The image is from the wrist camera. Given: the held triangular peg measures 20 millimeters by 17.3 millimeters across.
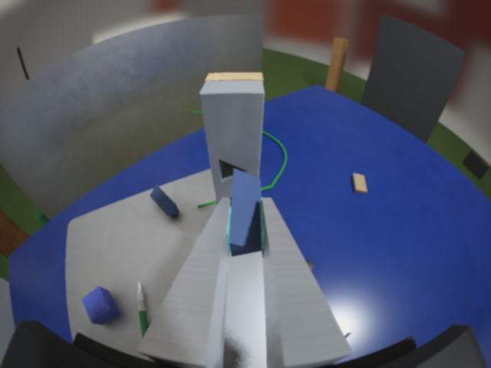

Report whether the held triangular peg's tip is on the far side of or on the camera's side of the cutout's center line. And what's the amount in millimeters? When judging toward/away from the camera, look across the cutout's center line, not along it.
Far side, 0.2 mm
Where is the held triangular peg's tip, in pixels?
(243, 179)
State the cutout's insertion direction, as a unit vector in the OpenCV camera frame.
[0.01, -0.75, 0.66]
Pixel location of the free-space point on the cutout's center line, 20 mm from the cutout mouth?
(227, 193)
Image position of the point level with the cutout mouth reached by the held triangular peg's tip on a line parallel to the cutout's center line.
(243, 172)
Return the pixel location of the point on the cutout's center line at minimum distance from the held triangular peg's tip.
(228, 178)
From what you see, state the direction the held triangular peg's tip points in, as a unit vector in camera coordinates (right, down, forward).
[0.01, -0.75, 0.66]
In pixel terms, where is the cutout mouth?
(229, 171)
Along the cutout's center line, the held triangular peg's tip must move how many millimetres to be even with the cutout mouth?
6.6 mm
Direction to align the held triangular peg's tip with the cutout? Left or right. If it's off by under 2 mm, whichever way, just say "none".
Left
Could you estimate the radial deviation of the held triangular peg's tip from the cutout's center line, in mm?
9.7 mm
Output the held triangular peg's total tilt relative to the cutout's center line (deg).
0°
